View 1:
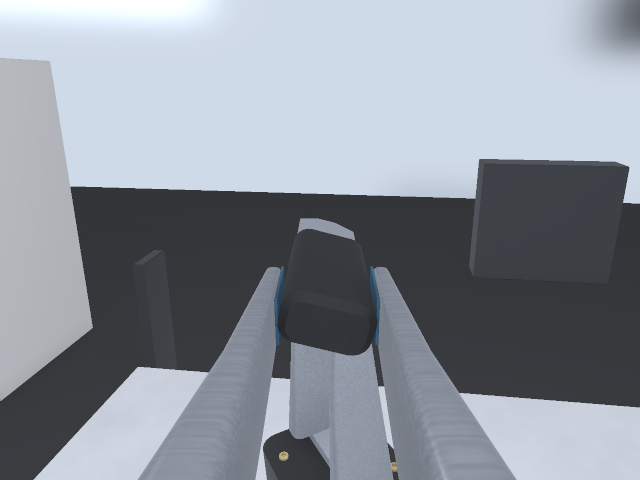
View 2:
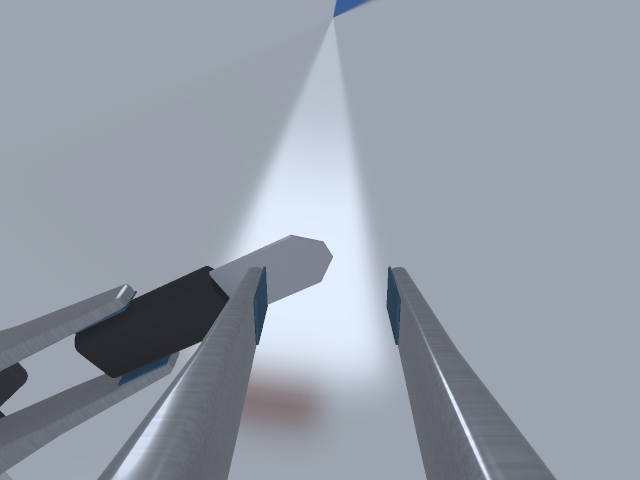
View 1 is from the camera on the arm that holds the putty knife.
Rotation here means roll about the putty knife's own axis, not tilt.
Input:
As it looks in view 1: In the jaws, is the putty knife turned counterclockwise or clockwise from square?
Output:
Clockwise
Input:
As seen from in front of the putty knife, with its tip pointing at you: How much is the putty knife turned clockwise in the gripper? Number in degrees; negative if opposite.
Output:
-15
